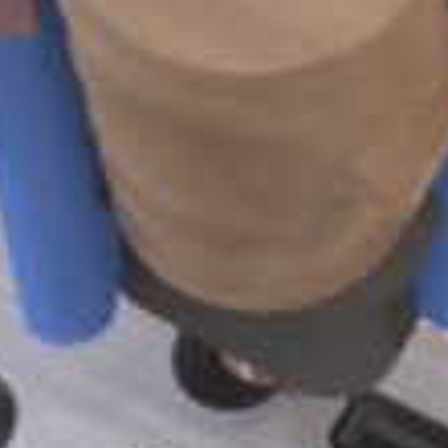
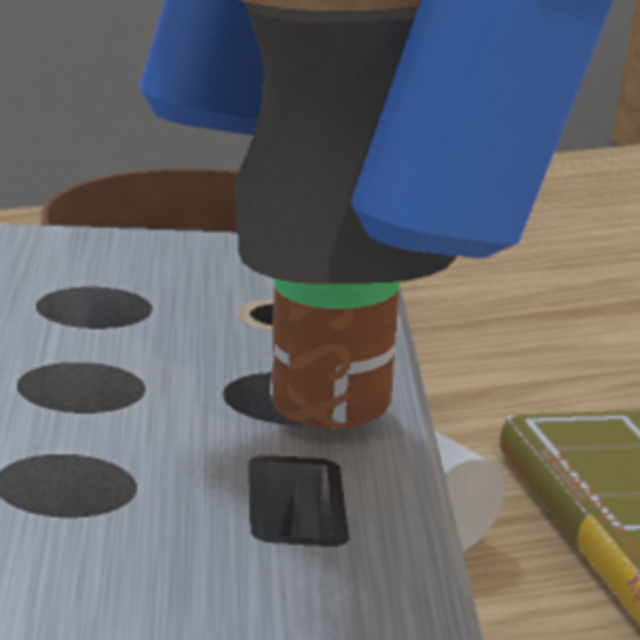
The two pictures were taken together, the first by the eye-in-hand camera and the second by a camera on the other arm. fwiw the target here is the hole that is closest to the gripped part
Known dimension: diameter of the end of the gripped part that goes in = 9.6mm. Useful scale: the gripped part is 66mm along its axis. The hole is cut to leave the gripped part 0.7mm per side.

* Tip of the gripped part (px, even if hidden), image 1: (269, 335)
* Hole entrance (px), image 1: (230, 356)
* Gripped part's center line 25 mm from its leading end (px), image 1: (264, 226)
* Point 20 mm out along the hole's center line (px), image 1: (213, 256)
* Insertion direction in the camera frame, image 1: [0.09, 0.36, 0.93]
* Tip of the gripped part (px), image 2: (330, 401)
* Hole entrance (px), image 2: (288, 397)
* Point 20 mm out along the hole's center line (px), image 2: (311, 165)
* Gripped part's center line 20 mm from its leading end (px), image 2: (342, 170)
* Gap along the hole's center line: 0.9 mm
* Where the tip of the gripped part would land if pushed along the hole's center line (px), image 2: (329, 411)
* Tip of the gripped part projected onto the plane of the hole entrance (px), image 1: (269, 339)
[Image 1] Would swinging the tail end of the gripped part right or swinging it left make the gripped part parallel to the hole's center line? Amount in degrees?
Left, 1°
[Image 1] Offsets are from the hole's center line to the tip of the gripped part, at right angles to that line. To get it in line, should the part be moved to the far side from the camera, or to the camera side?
To the camera side, 1.1 mm.
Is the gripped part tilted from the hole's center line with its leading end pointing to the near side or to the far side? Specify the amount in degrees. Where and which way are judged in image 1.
Far side, 5°
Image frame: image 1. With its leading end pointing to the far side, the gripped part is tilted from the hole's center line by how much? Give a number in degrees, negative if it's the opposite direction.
5
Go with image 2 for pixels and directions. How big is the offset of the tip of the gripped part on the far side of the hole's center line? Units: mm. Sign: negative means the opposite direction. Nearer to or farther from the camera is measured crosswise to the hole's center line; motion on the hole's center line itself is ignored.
-2.0
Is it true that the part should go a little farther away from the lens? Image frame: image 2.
Yes
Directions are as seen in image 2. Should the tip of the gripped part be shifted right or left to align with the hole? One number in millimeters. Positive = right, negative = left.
-3.3
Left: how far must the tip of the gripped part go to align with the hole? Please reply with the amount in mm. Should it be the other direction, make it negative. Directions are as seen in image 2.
3.3
